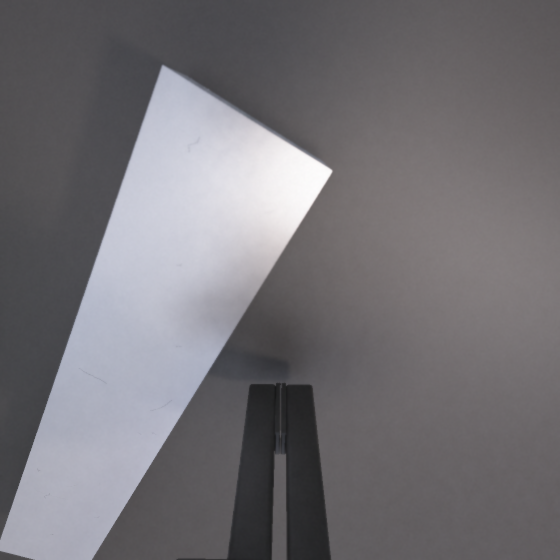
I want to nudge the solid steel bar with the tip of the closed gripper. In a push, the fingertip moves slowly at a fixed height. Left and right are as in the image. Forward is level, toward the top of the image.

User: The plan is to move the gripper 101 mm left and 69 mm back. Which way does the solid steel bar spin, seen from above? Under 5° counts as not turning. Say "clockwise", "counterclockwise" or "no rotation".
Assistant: clockwise
